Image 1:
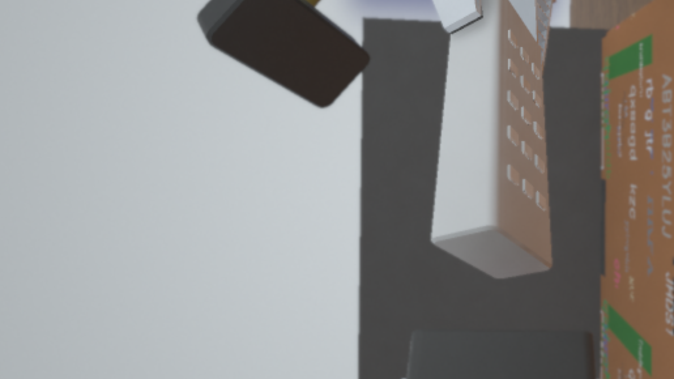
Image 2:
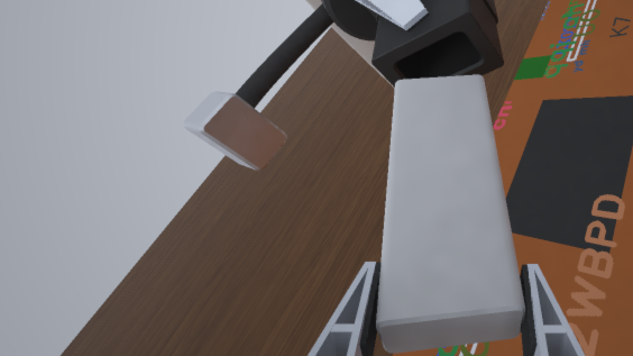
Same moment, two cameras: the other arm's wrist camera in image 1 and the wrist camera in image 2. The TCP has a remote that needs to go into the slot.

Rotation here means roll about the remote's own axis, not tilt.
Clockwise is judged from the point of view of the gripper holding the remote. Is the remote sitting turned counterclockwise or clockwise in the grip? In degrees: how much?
3 deg counterclockwise
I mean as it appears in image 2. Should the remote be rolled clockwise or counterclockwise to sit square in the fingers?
clockwise
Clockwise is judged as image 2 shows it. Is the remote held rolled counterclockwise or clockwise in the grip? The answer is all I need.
counterclockwise
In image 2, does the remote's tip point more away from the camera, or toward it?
away
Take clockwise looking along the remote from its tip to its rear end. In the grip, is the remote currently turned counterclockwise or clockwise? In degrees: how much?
3 deg clockwise
